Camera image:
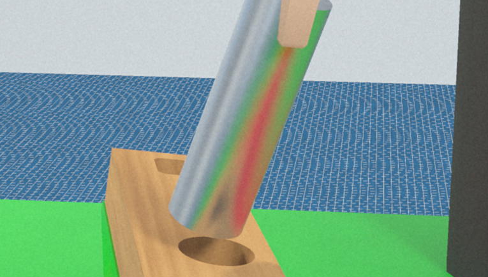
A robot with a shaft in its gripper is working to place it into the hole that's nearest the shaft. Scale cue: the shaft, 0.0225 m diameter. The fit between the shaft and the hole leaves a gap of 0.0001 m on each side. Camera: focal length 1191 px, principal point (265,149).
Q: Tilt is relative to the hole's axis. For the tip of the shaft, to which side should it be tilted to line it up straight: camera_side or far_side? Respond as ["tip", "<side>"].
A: ["tip", "camera_side"]
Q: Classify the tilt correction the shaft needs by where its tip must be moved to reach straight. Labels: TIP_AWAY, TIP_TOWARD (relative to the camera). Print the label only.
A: TIP_TOWARD
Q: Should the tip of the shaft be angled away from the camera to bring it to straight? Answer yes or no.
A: no
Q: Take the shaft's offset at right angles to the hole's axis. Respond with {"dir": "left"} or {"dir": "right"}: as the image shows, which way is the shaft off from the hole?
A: {"dir": "left"}
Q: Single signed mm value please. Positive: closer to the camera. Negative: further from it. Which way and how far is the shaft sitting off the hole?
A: 1
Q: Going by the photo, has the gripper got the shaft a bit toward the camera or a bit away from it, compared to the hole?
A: A bit toward the camera, 1 mm.
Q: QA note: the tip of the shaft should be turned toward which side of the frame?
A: Right
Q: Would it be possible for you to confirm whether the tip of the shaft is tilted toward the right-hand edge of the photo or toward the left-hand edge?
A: It is tilted toward the left-hand edge.
